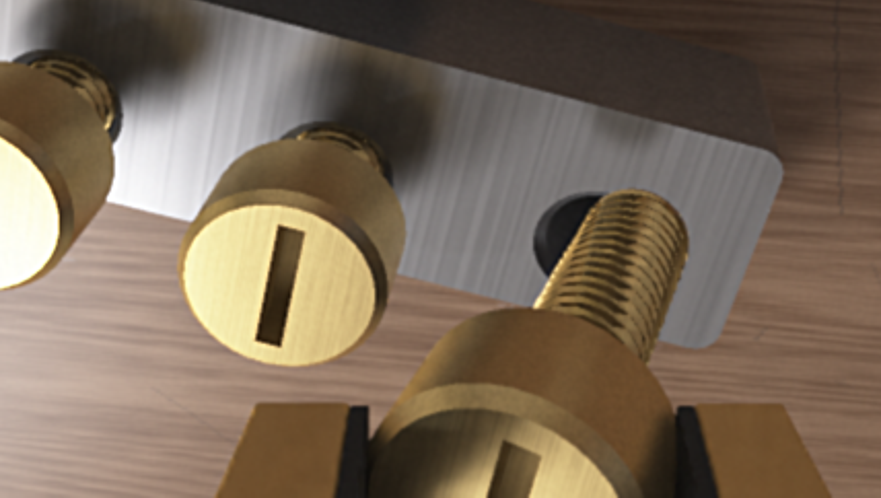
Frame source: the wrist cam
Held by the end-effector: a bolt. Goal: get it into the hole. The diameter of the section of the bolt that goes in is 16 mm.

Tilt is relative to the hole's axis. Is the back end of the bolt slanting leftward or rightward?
It slants leftward.
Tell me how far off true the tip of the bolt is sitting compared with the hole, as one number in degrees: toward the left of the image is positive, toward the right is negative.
-13°
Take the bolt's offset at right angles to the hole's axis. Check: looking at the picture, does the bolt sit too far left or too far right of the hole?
Too far right
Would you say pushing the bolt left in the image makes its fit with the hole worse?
No
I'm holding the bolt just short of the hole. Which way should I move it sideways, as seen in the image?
Left.
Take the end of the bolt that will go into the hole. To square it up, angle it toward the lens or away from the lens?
Toward the lens
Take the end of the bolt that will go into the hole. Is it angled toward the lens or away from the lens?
Away from the lens
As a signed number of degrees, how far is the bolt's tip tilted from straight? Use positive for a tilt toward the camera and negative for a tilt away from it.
-6°
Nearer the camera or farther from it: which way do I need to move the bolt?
Farther from it.
